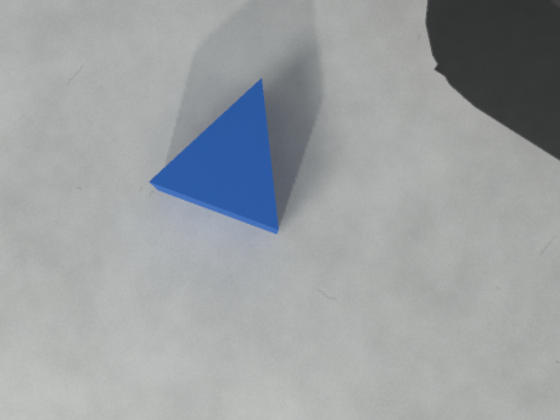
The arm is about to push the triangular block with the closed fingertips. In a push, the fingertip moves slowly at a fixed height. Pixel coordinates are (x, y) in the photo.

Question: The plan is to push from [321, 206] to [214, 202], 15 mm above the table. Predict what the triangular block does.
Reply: It slides, and turns clockwise by about 50° (seen from above).
